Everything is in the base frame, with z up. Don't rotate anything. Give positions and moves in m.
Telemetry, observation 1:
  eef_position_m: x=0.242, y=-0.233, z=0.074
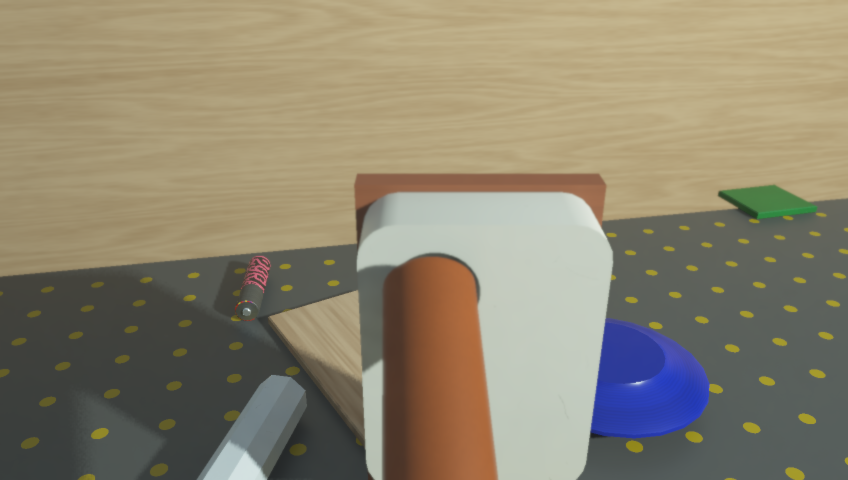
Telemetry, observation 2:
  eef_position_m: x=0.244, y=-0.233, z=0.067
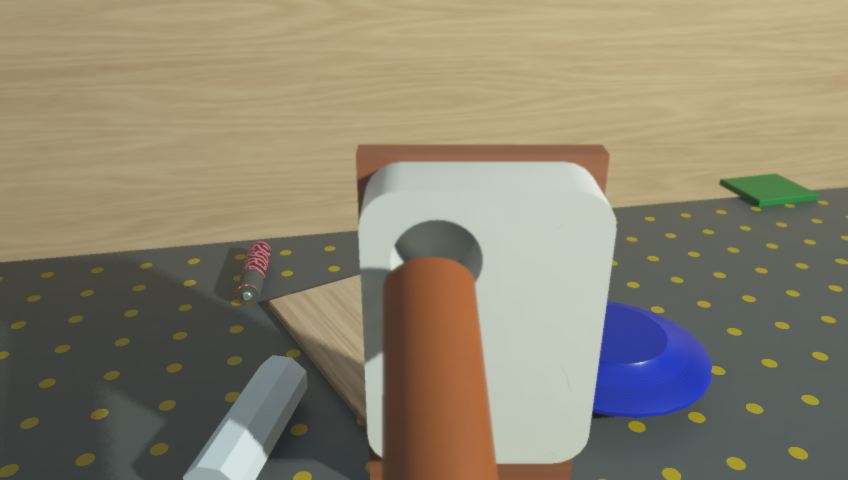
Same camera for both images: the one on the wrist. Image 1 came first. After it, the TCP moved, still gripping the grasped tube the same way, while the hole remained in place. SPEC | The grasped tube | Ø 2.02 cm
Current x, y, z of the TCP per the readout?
x=0.244, y=-0.233, z=0.067
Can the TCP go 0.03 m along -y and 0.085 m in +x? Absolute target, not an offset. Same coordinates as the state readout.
x=0.329, y=-0.263, z=0.067
